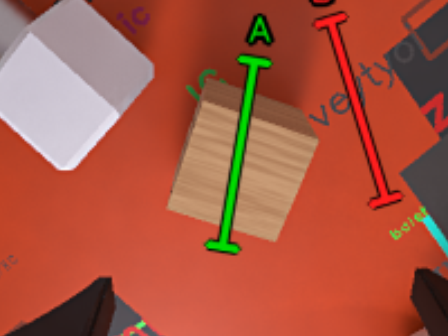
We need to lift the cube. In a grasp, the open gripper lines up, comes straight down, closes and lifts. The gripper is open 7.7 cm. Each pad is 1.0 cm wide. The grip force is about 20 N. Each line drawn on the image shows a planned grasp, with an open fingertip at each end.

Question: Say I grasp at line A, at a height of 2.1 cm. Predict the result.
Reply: It's held firmly, and lifts cleanly.
